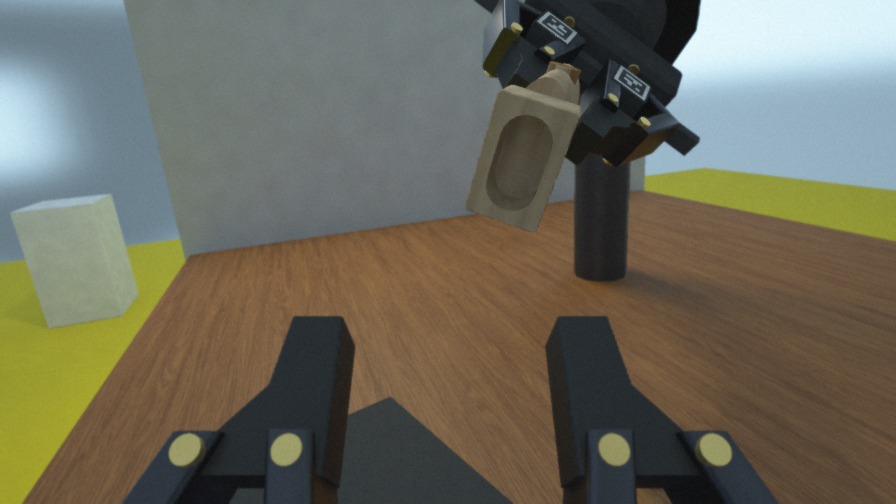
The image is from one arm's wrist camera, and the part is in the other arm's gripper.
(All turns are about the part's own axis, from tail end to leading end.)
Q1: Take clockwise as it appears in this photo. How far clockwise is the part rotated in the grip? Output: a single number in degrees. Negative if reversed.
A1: -18

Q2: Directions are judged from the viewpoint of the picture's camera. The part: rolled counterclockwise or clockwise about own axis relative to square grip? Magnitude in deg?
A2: 18° counterclockwise

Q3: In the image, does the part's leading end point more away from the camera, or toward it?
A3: Toward
